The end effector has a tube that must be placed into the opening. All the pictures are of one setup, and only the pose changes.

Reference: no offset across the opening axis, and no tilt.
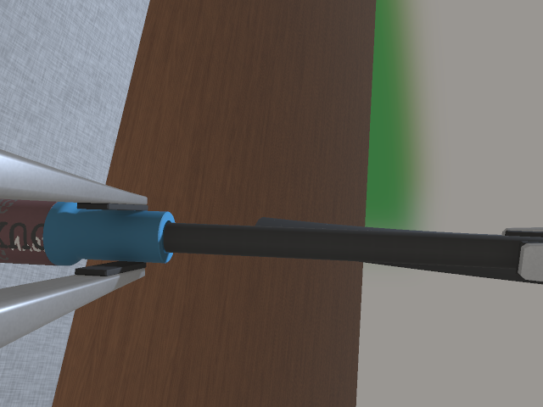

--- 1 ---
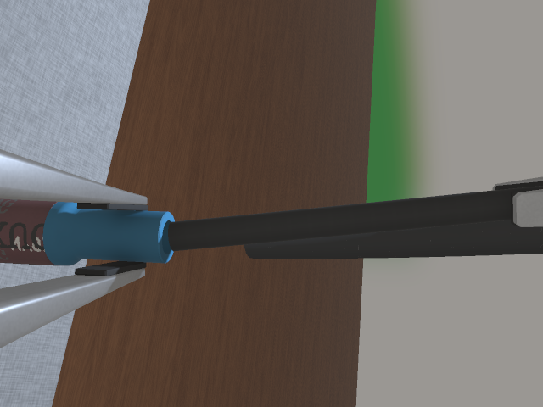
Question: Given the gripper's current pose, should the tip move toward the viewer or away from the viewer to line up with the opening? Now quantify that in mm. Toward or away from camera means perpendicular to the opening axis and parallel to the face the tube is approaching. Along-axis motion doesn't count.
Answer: Toward, 2.3 mm
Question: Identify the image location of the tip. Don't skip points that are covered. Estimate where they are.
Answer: (172, 236)
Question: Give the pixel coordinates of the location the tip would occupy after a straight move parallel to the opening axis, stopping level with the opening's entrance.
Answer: (170, 236)

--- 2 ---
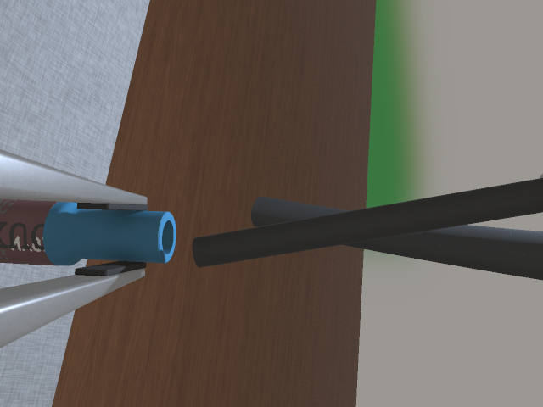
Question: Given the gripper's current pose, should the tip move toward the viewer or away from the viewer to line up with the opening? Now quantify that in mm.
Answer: Away, 1.6 mm
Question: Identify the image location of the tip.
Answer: (197, 252)
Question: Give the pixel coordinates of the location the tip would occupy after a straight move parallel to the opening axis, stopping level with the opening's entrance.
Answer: (165, 251)

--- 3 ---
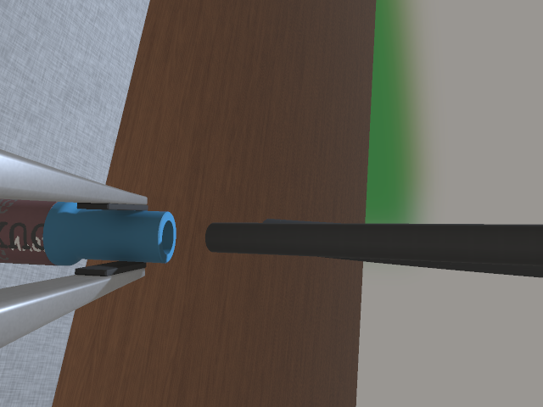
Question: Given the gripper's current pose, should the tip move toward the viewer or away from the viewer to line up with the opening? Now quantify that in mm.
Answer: Toward, 2.3 mm
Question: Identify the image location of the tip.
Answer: (213, 237)
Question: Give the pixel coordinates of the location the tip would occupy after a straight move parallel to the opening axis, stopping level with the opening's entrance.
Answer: (170, 235)

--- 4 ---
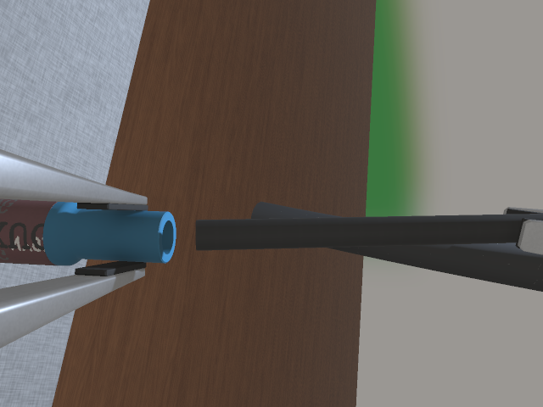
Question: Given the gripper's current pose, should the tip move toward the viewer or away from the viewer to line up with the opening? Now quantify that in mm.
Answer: Away, 4.3 mm
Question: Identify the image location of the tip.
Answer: (196, 235)
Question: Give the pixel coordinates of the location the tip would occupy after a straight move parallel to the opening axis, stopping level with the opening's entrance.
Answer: (163, 233)

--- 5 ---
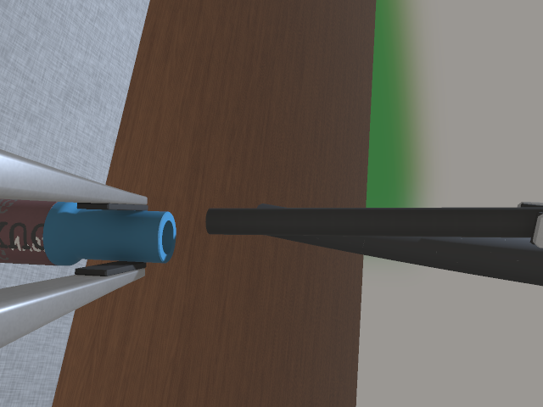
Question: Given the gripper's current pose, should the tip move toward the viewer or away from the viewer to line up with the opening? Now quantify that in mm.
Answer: Toward, 22.1 mm
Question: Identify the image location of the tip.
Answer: (210, 221)
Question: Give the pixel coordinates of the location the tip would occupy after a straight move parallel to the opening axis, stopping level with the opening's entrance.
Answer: (187, 220)
